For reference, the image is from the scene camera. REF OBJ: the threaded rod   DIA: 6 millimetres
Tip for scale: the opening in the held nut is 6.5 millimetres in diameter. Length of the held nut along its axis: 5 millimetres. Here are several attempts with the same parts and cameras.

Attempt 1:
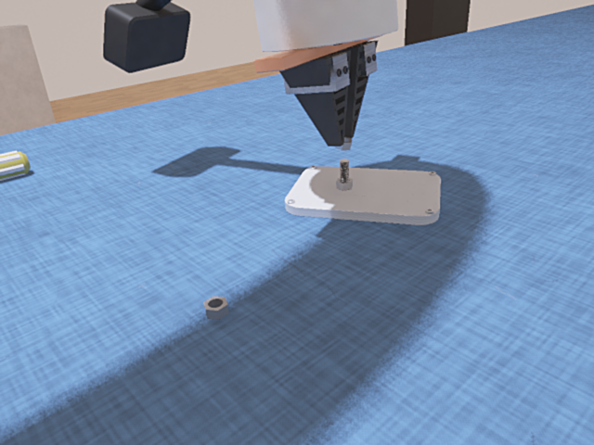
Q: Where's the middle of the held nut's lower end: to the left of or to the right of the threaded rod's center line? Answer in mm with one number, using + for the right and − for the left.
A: -0.9
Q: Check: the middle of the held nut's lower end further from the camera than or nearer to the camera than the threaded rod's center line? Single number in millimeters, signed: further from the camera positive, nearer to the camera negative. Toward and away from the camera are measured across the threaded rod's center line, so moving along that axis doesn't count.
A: -3.1
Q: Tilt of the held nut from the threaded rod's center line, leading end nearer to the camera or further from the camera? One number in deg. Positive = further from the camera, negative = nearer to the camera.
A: +5
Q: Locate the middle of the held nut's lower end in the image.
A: (342, 147)
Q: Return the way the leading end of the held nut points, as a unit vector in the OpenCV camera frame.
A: [-0.09, 0.83, 0.55]

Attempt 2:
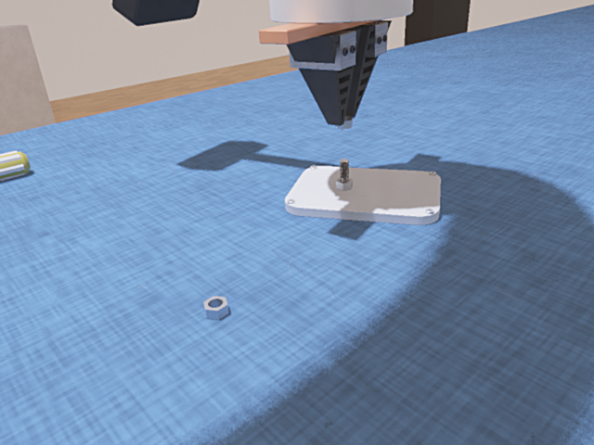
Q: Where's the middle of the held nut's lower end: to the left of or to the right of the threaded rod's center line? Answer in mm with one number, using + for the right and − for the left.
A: 0.0
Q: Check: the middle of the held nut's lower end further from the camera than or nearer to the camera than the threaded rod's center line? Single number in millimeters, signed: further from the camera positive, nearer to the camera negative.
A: +0.1
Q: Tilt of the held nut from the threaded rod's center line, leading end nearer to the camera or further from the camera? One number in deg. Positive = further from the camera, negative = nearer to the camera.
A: +4
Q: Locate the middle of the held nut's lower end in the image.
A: (344, 126)
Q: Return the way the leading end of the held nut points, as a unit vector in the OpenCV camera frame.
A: [0.05, 0.85, 0.52]

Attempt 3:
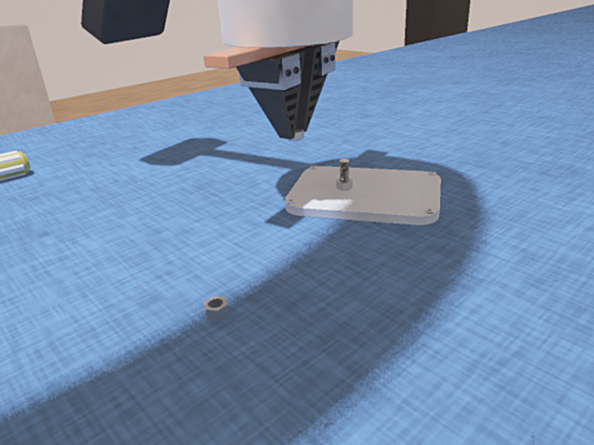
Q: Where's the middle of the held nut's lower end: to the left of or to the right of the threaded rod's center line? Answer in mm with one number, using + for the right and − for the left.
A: -29.7
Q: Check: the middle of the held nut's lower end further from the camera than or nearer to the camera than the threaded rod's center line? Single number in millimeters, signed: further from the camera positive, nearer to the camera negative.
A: +13.9
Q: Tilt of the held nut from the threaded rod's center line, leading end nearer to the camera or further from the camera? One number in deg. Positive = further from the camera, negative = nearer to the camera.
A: -4
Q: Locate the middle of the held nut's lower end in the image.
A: (296, 139)
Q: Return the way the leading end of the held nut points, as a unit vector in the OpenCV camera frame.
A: [0.17, 0.91, 0.39]

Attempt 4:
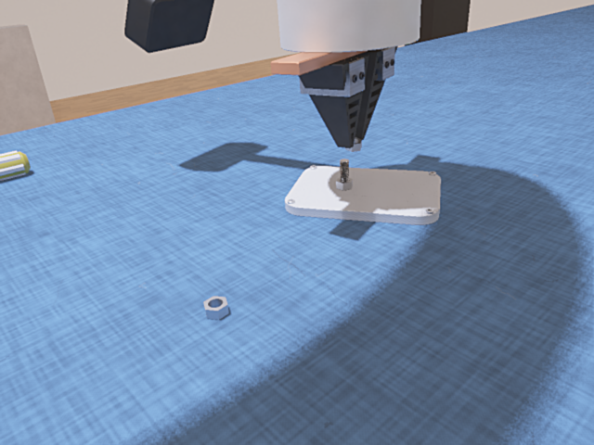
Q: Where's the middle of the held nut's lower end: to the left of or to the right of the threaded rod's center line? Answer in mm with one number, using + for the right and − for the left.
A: +5.5
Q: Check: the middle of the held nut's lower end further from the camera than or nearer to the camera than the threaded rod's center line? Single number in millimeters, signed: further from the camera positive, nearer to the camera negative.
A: -0.4
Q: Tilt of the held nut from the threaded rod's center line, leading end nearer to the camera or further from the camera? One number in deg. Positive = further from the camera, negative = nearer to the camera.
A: +6
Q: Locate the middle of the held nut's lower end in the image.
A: (353, 148)
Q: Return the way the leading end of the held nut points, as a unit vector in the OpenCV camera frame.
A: [0.02, 0.84, 0.55]

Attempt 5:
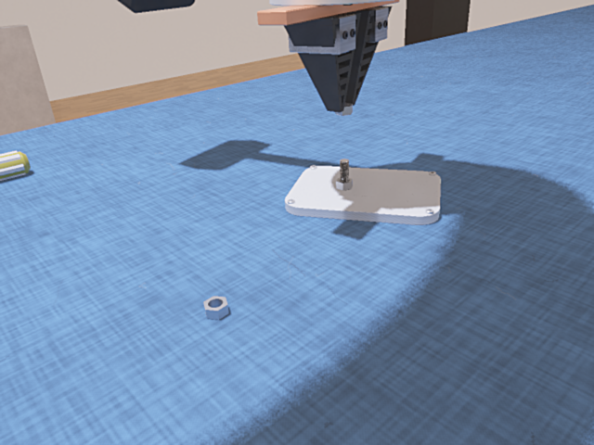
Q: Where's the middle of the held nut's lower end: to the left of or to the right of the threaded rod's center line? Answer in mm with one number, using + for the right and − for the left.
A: 0.0
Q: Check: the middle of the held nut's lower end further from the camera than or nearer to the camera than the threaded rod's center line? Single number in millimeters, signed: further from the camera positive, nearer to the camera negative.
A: 0.0
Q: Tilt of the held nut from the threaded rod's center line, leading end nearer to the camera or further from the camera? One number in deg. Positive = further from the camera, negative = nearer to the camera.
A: 0
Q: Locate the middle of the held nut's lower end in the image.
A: (344, 113)
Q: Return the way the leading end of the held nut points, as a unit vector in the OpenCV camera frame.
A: [0.05, 0.89, 0.46]

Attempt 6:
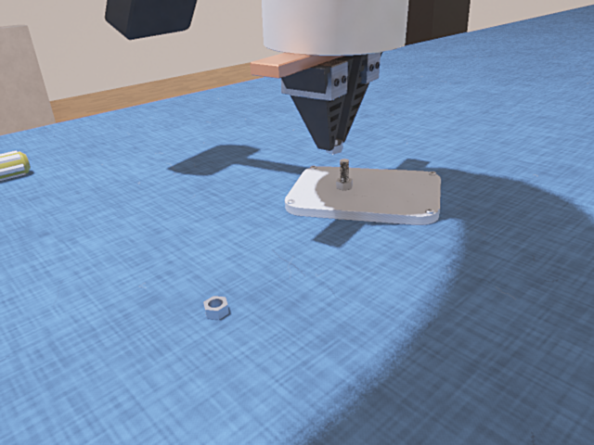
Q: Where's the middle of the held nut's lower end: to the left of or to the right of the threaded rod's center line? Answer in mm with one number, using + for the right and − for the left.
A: -5.8
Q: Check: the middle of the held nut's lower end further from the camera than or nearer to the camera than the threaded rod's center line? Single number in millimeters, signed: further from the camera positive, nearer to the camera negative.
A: -5.5
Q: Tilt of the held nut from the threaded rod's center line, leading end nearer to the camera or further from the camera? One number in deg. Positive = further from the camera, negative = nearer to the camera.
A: +10
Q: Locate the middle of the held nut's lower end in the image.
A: (334, 150)
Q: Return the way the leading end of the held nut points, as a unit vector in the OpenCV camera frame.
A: [0.15, 0.79, 0.59]

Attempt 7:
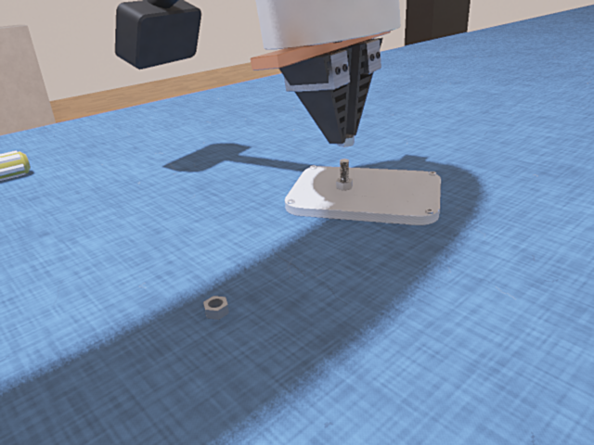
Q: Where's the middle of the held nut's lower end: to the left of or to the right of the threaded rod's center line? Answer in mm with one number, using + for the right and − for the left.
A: +1.0
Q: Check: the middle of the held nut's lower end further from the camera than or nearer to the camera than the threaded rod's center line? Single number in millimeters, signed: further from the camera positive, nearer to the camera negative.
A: -2.9
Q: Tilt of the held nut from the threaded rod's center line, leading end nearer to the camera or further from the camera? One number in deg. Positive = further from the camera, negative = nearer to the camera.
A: -2
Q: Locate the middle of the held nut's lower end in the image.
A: (345, 144)
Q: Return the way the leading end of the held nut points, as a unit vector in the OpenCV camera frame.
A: [0.09, 0.90, 0.43]

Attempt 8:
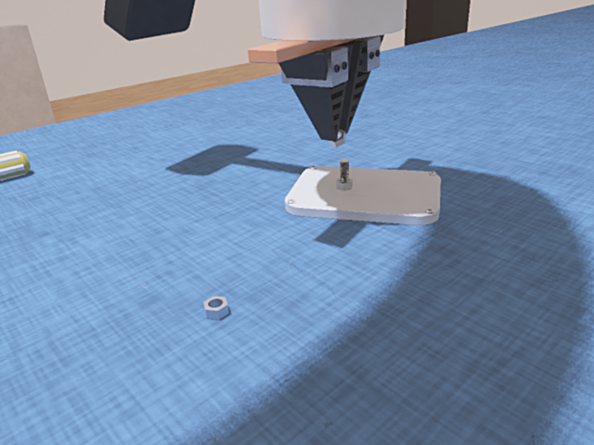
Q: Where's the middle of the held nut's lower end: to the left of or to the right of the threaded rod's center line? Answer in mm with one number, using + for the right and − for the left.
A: -3.9
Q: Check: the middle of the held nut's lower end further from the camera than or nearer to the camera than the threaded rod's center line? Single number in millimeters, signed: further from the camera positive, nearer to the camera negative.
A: -6.7
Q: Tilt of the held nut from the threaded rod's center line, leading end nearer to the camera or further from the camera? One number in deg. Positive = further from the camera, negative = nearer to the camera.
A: +31
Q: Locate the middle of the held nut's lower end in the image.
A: (337, 140)
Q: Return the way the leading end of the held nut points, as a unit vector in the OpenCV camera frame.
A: [0.27, 0.50, 0.82]
